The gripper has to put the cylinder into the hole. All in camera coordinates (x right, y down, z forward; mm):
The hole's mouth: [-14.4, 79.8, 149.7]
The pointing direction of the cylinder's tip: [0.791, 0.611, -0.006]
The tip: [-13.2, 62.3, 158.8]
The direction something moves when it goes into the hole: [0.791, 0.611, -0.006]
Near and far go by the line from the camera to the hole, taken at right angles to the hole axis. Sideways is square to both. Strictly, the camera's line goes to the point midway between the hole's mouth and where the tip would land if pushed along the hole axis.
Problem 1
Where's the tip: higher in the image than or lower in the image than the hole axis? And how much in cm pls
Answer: 1.70 cm higher
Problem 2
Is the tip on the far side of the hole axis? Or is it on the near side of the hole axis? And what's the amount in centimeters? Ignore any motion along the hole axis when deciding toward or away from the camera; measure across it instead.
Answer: 0.27 cm to the far side
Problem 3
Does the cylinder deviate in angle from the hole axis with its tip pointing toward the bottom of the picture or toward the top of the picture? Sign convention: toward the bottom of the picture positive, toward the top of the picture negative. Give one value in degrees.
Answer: 0
